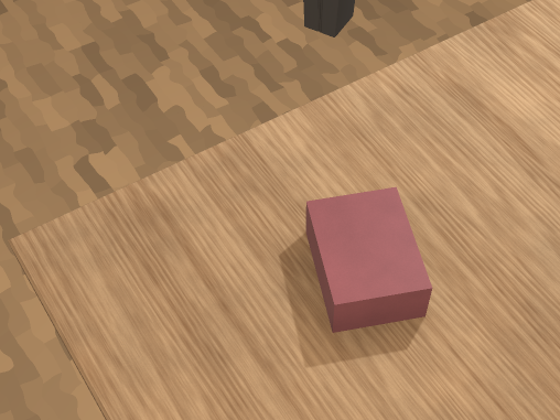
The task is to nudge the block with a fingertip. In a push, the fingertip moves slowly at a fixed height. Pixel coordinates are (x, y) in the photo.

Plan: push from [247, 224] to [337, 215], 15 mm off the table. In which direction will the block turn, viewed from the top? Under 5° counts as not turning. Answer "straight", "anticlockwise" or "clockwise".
clockwise
